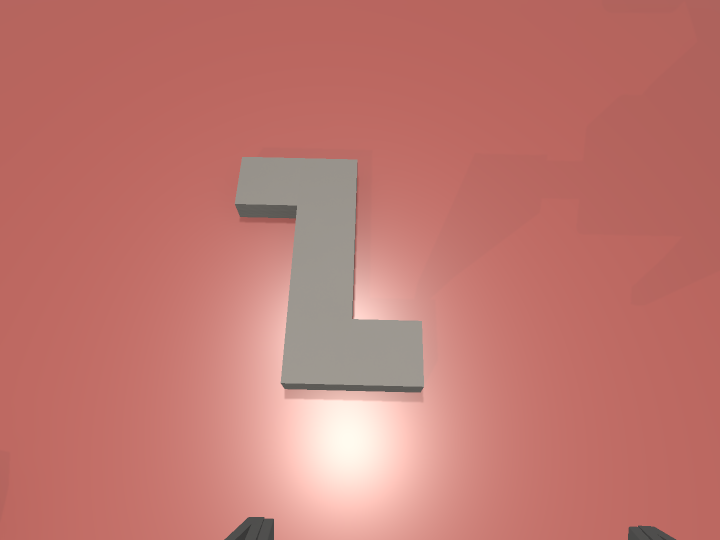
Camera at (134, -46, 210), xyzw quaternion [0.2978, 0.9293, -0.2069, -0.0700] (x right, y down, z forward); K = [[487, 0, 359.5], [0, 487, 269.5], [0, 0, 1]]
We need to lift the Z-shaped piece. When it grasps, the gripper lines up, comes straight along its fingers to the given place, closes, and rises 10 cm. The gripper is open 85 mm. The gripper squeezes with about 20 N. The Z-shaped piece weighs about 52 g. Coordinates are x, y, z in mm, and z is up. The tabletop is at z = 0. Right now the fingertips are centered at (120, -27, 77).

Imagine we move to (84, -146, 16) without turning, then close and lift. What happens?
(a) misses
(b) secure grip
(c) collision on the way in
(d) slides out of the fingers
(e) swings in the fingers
a

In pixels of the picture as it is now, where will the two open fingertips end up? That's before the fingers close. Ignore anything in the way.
(225, 231) and (411, 235)

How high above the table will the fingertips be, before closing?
16 mm

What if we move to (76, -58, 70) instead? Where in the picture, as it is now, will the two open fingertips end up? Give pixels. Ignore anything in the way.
(349, 336) and (634, 342)

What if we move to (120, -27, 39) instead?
(292, 521) and (566, 528)

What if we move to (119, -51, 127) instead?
(156, 405) and (667, 417)

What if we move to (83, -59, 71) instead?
(327, 345) and (617, 352)

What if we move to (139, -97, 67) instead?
(100, 354) and (384, 360)

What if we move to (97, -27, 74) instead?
(350, 470) and (679, 478)

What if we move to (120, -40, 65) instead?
(255, 480) and (567, 488)
